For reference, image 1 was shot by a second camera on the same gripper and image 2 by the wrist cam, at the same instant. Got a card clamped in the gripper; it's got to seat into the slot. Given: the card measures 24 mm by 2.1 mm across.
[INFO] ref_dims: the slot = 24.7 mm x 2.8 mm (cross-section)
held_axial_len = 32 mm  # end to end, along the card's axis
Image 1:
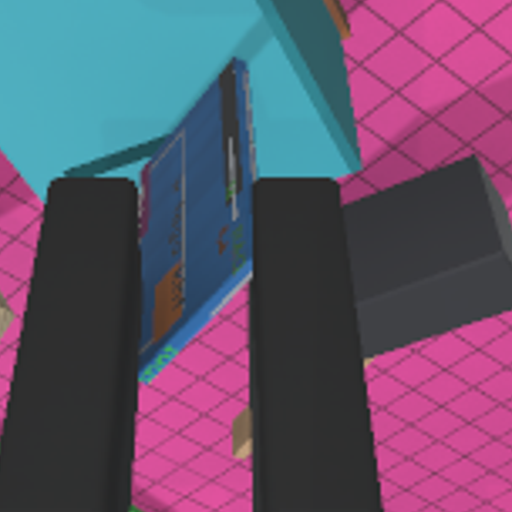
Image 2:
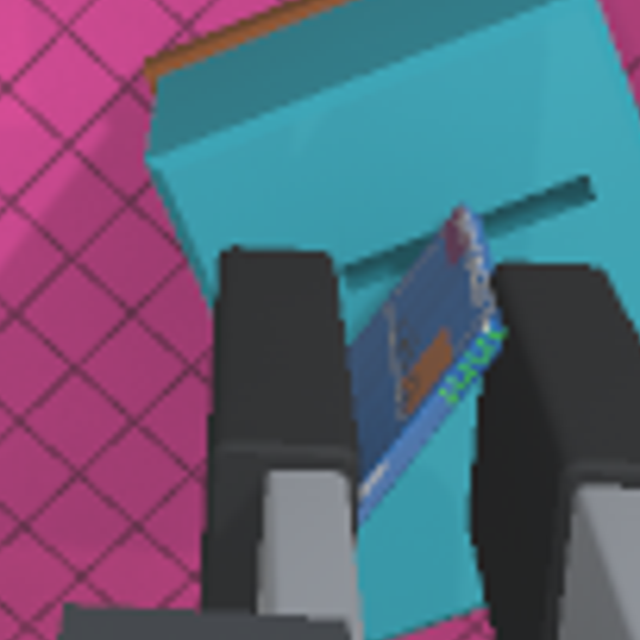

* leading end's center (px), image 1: (191, 118)
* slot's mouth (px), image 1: (145, 150)
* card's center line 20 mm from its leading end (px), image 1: (193, 237)
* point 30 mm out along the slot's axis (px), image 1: (129, 335)
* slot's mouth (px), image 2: (466, 234)
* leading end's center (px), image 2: (392, 307)
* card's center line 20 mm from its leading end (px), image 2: (402, 387)
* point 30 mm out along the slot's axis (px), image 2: (508, 359)
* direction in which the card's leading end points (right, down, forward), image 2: [0.05, -0.24, 0.97]
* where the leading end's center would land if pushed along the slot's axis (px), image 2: (391, 302)
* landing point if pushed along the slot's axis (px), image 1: (191, 111)

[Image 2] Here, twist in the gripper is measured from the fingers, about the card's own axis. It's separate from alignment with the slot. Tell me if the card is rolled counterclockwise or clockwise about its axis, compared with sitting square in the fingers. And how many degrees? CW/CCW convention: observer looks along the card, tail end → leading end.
32° clockwise

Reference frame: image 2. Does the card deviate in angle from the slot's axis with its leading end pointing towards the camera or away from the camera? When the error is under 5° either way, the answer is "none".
none

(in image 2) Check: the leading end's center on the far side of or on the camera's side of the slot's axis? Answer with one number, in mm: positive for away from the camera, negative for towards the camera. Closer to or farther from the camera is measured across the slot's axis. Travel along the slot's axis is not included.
5

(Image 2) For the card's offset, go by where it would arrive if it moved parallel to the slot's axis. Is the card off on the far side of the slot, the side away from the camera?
Yes

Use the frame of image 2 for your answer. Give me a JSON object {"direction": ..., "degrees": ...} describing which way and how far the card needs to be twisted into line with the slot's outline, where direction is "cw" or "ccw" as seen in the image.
{"direction": "cw", "degrees": 33}

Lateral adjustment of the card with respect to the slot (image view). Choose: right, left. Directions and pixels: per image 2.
Right

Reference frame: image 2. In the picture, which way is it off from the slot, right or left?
left

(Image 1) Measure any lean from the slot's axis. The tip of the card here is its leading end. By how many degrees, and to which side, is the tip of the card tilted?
2° to the left

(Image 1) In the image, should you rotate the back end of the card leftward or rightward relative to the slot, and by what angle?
Leftward, 2°

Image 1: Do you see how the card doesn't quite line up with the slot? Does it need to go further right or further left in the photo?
It needs to go further left.
